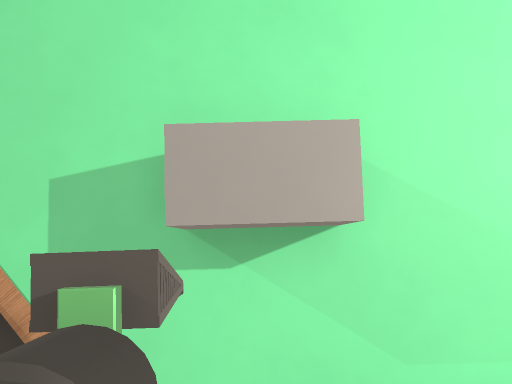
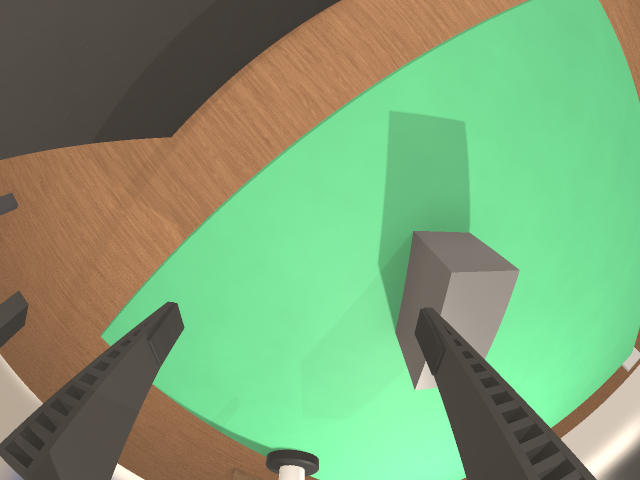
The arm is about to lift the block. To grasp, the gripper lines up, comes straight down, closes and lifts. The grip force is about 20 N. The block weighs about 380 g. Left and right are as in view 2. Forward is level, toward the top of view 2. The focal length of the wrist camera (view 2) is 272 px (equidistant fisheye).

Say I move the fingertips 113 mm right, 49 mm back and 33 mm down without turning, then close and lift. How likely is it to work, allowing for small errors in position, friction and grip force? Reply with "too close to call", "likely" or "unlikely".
too close to call
